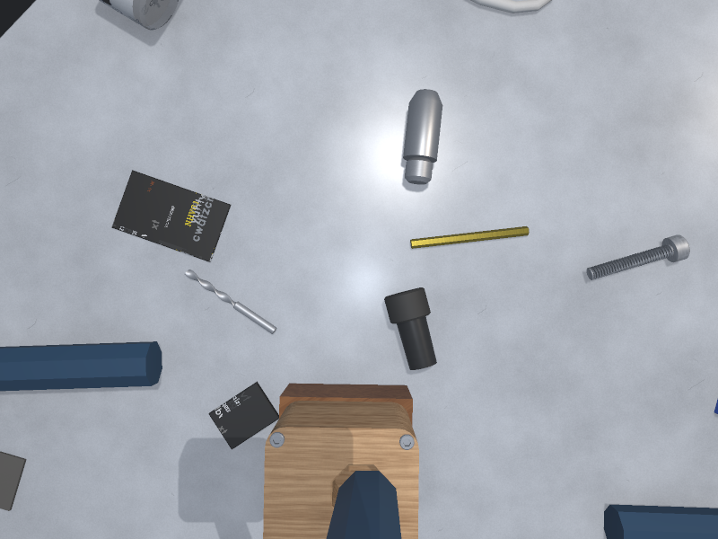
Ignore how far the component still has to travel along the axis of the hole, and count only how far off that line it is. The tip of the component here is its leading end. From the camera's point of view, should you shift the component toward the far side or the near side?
The near side
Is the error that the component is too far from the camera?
Yes
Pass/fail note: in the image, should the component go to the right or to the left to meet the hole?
To the left
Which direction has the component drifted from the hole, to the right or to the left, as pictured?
It has drifted to the right.
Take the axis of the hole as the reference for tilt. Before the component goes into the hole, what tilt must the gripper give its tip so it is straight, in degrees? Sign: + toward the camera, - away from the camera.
+5°
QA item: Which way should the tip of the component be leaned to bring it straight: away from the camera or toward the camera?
The tip should be leaned 5° toward the camera.
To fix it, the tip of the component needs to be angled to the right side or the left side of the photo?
It needs to be angled to the left side.
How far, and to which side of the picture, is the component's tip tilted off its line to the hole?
2° to the right
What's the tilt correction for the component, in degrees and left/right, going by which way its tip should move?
2° left
